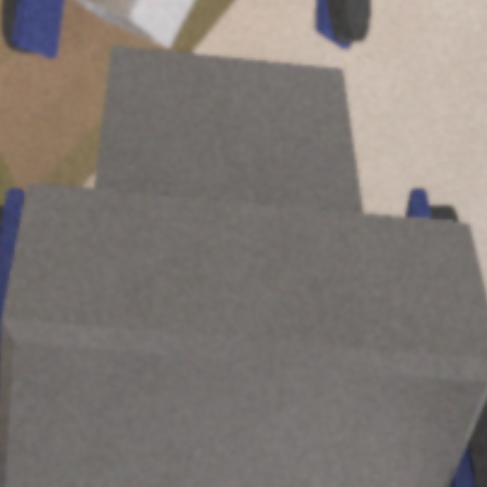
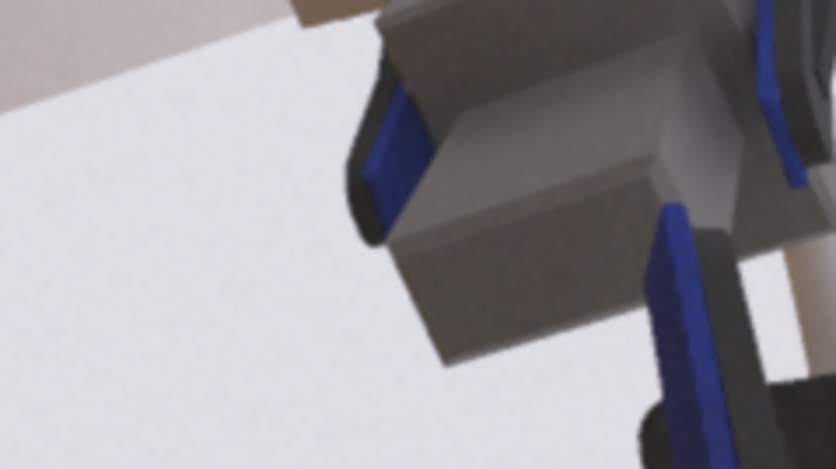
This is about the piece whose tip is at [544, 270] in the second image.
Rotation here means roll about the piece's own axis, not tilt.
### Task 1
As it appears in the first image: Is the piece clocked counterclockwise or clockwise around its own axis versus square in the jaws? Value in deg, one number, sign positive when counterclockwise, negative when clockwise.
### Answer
-8
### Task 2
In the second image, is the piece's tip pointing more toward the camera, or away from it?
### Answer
Toward
